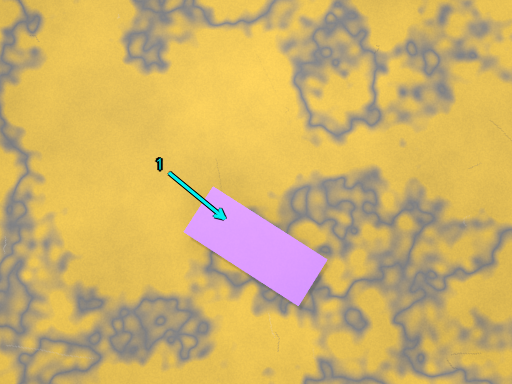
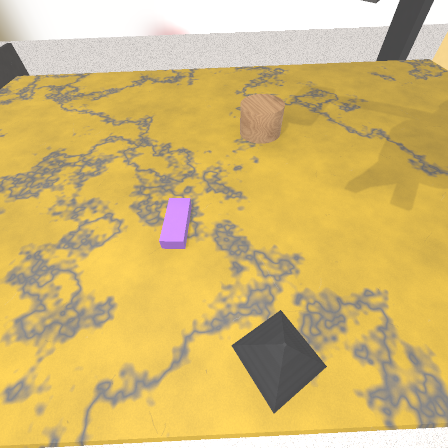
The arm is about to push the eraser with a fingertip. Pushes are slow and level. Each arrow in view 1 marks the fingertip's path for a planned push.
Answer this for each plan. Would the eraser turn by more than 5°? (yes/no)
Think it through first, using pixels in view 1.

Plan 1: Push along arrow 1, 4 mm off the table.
Center of mass: (255, 245)
Path: (169, 173) to (223, 217)
The line of the push goes through the center of mass.
That leaves almost no lever to turn it.
Answer: no
